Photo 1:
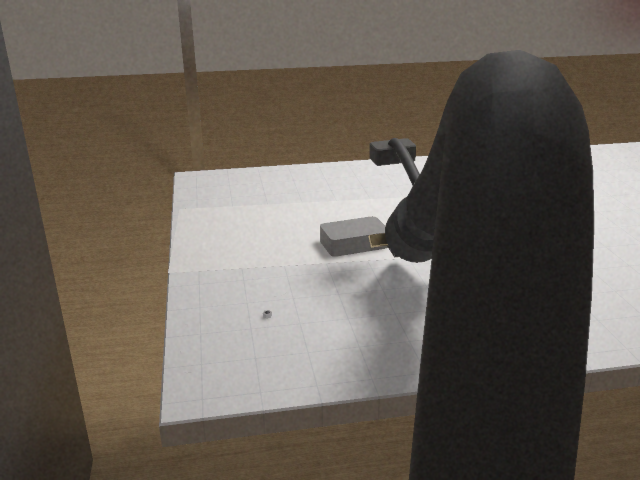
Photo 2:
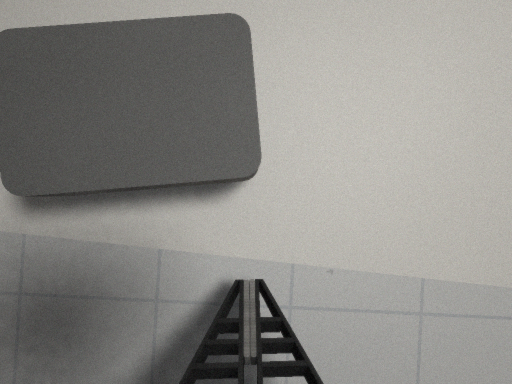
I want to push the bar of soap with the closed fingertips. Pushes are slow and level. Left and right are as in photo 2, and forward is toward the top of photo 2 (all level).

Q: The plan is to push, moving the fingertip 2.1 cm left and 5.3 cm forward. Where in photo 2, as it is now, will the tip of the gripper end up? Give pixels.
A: (196, 148)

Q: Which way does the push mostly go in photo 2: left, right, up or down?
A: up

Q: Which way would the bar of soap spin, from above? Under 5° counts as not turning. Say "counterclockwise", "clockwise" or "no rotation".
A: counterclockwise

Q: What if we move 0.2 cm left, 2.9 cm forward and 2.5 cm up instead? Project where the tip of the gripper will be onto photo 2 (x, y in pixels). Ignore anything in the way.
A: (243, 215)

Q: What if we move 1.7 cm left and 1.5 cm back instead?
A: (205, 323)

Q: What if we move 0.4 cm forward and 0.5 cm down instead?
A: (249, 271)
